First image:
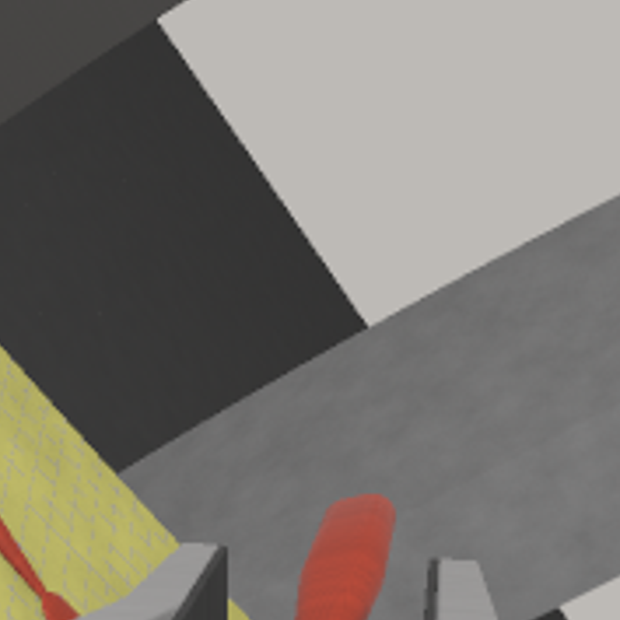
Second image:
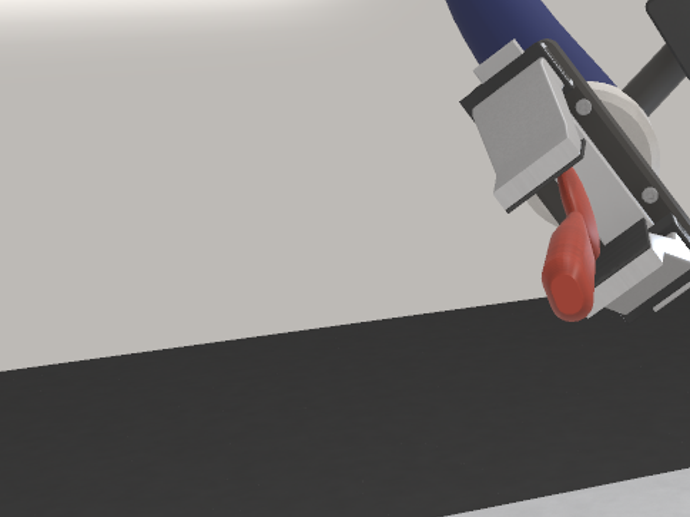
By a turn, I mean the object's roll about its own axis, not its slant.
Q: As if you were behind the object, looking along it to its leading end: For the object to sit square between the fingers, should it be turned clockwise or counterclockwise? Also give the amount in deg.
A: 16.5° clockwise
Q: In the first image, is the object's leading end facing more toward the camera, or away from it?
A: Away
